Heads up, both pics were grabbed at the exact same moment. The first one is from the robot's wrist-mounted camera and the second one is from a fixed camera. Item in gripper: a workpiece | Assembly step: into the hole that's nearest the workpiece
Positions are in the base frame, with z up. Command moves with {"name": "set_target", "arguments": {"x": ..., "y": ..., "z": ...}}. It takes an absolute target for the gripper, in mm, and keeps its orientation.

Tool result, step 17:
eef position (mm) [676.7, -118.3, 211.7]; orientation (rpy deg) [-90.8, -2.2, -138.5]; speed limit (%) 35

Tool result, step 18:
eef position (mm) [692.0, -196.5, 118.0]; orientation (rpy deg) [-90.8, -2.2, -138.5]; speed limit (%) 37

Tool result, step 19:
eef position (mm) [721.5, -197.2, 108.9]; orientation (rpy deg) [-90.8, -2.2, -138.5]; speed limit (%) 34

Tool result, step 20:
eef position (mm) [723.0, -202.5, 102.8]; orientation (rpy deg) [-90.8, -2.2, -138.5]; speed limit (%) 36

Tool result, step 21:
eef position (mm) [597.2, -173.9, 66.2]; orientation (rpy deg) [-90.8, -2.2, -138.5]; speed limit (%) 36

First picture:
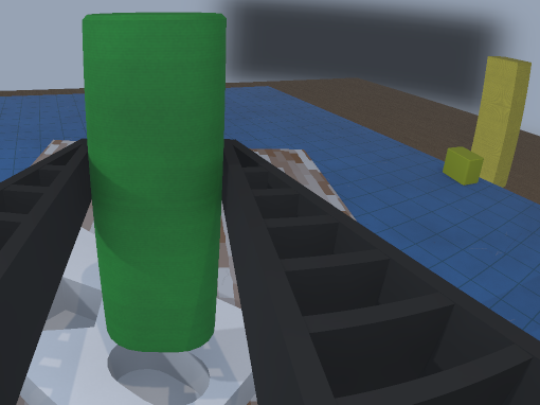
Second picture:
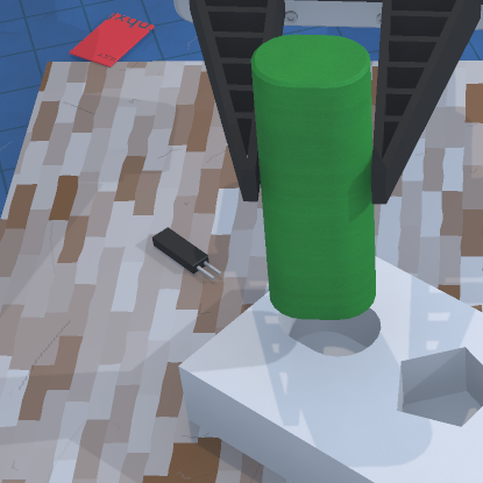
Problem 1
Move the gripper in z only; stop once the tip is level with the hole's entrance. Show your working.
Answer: Now at [597.2, -173.9, 66.2]
Move by [0.0, 0.0, -18.0]
x: 597.2 + 0.0 = 597.2
y: -173.9 + 0.0 = -173.9
z: 66.2 - 18.0 = 48.2
Answer: {"name": "set_target", "arguments": {"x": 597.2, "y": -173.9, "z": 48.2}}
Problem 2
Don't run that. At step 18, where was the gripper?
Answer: [692.0, -196.5, 118.0]
